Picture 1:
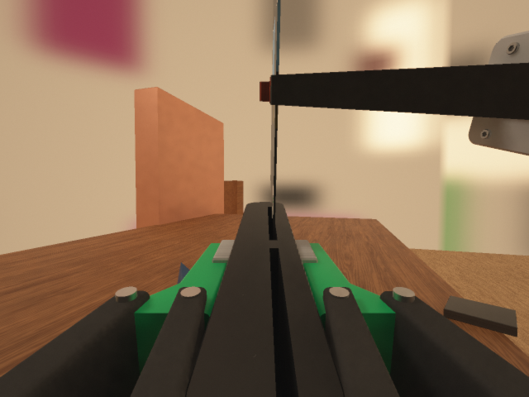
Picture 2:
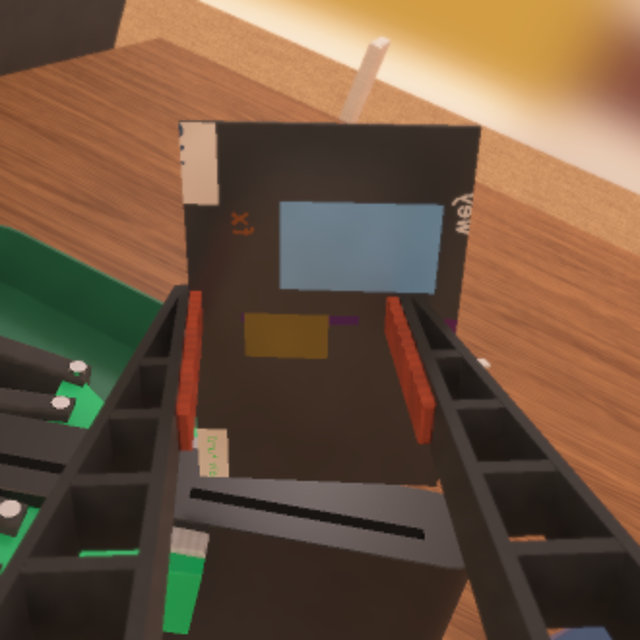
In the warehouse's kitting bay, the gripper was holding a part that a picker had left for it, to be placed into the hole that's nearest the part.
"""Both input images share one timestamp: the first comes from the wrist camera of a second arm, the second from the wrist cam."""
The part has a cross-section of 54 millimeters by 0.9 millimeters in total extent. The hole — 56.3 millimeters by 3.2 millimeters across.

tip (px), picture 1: [272, 197]
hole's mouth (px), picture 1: [271, 219]
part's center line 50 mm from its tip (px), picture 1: [274, 80]
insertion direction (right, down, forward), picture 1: [0.00, 0.98, 0.19]
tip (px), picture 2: [317, 480]
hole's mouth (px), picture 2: [307, 513]
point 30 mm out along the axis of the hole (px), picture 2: [335, 416]
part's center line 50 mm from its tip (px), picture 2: [323, 294]
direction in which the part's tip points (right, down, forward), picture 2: [0.00, 0.90, 0.43]
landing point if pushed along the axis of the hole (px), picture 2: [307, 514]
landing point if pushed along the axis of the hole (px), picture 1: [272, 219]

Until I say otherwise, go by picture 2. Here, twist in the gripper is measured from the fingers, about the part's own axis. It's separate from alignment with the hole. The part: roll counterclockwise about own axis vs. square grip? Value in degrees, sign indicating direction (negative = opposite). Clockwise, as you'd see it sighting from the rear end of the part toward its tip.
-6

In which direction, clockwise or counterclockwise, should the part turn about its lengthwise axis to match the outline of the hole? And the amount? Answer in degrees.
0°

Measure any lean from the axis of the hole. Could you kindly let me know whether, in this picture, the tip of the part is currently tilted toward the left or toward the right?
The tip is tilted toward the right.

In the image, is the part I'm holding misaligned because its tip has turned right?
Yes

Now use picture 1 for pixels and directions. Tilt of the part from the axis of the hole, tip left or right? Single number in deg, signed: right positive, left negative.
-1

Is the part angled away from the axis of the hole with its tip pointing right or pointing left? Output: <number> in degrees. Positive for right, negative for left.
-1
